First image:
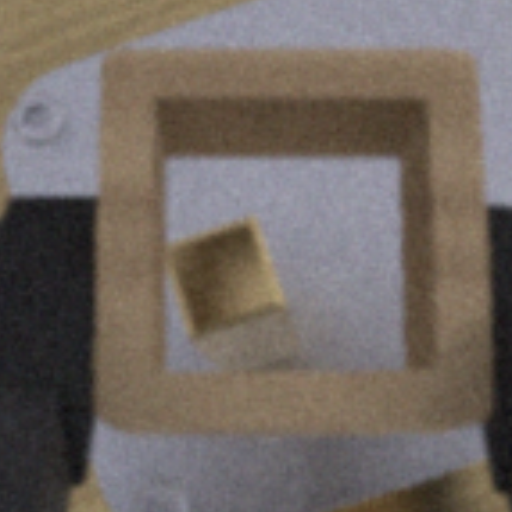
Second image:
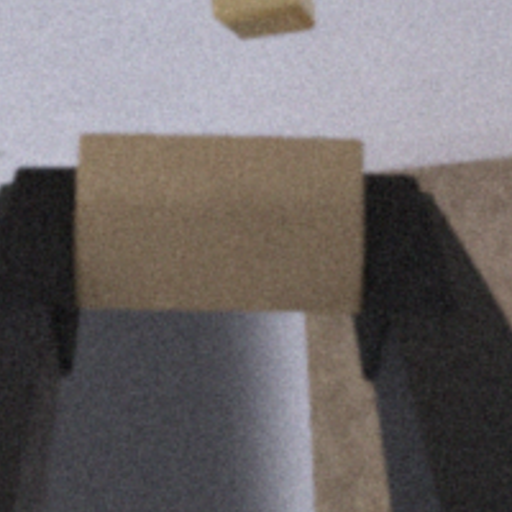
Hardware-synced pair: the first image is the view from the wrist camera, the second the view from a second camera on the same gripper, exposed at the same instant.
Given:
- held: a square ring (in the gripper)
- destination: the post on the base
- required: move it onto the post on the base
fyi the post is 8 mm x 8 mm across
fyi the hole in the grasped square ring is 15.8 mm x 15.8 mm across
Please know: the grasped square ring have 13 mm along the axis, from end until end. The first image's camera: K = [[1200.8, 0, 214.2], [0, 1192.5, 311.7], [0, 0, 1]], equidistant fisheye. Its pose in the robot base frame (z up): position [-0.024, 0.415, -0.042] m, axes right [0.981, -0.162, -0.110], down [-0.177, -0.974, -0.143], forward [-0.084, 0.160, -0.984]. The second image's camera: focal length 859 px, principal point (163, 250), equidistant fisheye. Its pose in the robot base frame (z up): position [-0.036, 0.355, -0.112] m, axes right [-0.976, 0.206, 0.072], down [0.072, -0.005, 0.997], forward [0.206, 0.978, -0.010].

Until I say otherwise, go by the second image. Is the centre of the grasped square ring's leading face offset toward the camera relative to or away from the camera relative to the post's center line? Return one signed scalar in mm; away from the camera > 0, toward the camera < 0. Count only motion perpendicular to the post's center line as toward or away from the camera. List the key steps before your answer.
Leading end at (219, 152), post at (267, 27)
Gap along the axis ≈ 11.6 mm
Pushed straight on, it lands at (208, 25)
Its miss has a component of 6.2 px toward the camera
Scale that way ≈ 2.83 px/mm
Offset = 6.2 / 2.83 = 2.2 mm
Final answer: -2.2

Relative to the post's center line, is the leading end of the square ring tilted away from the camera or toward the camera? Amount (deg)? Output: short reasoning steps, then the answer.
If it were straight, the square ring would be seen about 83° from end-on
It's seen about 83° from end-on
Its tail end leans 83 - 83 = 0°
Final answer: 0 degrees

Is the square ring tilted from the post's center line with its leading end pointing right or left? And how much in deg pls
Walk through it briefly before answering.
Leading end at (219, 152)
10 mm back along its center line: (217, 266)
If it were straight, that would be at (227, 266)
The difference has a component of 10.5 px left
At about 11.41 px/mm, that's 10.5 / 11.41 = 0.9 mm
Its tail end leans asin(0.9 / 10) = 5° that way, so its leading end points right
Final answer: right, 5 degrees

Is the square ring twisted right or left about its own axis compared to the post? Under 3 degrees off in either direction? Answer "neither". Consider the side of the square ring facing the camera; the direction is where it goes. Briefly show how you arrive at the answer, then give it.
Across its leading end, its midline runs from (94, 150) to (343, 155)
Matched to the post, that would run from (104, 155) to (343, 150)
So it's rolled about 18° right
Final answer: right

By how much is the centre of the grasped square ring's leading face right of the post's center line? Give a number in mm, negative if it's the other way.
-5.3

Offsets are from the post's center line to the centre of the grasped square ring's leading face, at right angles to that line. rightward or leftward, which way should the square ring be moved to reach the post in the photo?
rightward
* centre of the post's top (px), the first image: (221, 275)
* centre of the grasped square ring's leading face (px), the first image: (284, 271)
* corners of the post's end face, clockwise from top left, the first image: (168, 249), (249, 222), (276, 302), (194, 329)
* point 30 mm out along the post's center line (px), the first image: (162, 177)
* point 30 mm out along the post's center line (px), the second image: (293, 354)
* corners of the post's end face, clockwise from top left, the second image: (222, 24), (295, 13), (309, 30), (242, 40)
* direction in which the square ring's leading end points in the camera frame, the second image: [0.02, -1.00, 0.01]
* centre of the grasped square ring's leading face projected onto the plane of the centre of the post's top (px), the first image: (292, 298)
